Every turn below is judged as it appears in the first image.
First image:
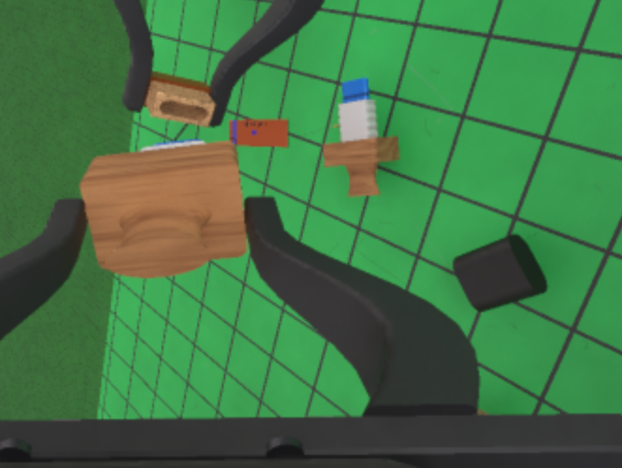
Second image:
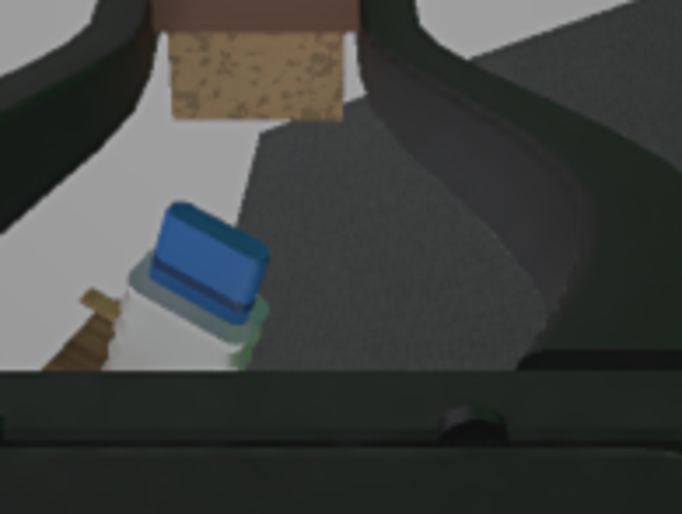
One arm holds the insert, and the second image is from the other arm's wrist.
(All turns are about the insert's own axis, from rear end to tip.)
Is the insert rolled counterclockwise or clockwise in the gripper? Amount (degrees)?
Counterclockwise, 8°
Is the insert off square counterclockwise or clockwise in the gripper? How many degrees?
Counterclockwise, 8°
